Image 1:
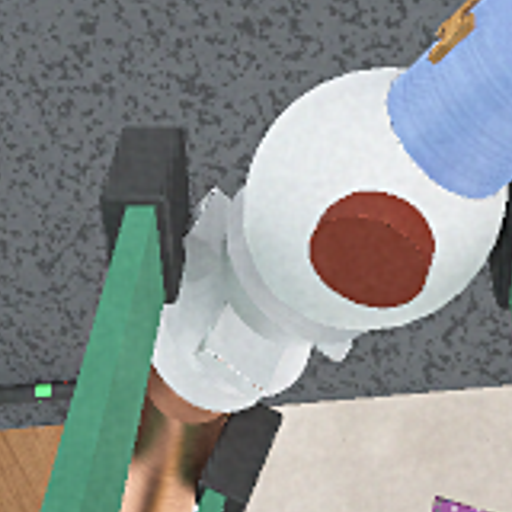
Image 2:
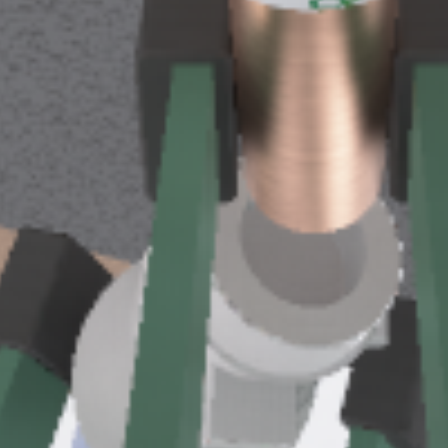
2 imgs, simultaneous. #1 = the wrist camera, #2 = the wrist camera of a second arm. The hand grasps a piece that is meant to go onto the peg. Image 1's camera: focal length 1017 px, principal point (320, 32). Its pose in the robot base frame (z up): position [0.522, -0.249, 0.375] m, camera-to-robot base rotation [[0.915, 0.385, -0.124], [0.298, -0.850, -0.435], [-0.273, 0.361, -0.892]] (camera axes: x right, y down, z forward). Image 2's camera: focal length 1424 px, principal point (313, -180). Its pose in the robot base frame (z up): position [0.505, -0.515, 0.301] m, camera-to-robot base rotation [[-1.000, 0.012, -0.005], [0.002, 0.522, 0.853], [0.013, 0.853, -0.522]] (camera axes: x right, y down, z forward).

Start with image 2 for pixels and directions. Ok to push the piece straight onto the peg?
Not yet. Swing the piece's back end 20° right, pivoting on its leading end. Move the piece 1 mm right and 1 mm to the far side. Then guide it straight on.
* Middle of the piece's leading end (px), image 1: (212, 335)
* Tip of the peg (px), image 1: (191, 383)
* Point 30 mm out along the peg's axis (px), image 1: (229, 259)
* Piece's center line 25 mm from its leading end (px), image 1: (302, 258)
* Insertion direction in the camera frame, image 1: [-0.25, 0.79, 0.56]
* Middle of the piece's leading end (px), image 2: (304, 240)
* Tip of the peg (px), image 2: (314, 166)
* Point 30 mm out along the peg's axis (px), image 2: (315, 283)
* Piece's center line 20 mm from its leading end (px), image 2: (246, 309)
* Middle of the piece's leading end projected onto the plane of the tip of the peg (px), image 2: (302, 179)
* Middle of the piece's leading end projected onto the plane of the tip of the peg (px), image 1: (193, 393)
